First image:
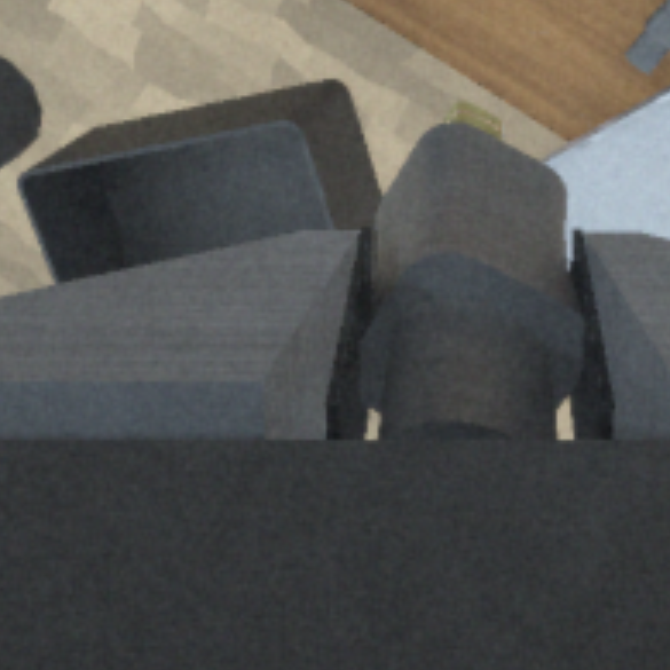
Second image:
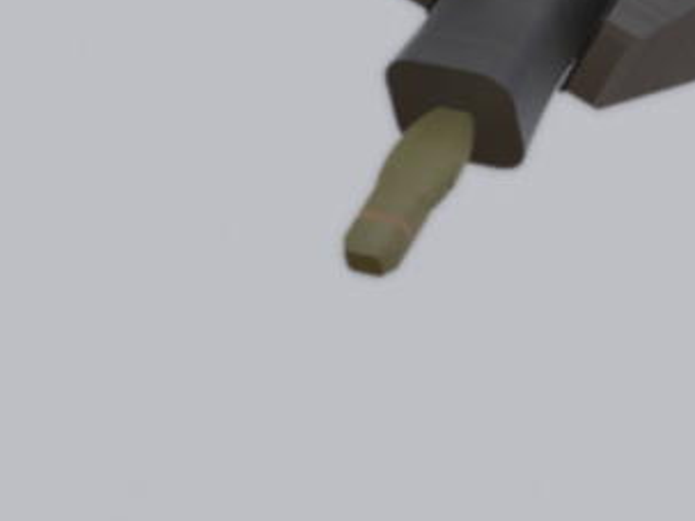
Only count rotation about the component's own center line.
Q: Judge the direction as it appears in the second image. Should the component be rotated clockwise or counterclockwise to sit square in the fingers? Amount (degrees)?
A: 30 degrees clockwise
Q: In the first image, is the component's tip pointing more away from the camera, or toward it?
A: Away
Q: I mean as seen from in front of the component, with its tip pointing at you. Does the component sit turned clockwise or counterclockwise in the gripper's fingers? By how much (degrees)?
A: 30 degrees counterclockwise
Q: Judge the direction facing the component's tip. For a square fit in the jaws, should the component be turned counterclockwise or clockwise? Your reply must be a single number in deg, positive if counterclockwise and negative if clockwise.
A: -30
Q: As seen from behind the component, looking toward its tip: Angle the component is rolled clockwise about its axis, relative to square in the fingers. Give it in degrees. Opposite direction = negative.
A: 30
